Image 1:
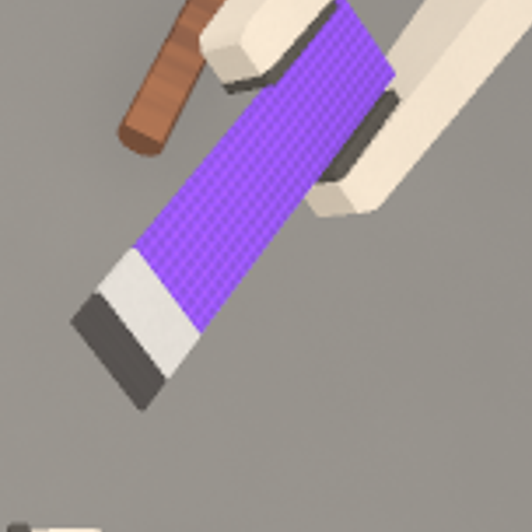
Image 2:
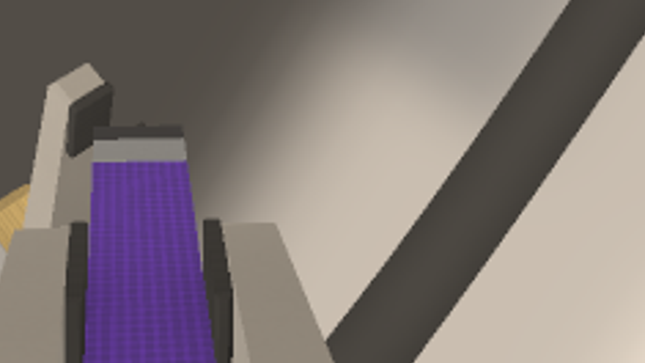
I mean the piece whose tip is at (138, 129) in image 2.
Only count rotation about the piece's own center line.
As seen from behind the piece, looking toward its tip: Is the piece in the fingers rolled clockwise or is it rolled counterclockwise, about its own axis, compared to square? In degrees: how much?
0°
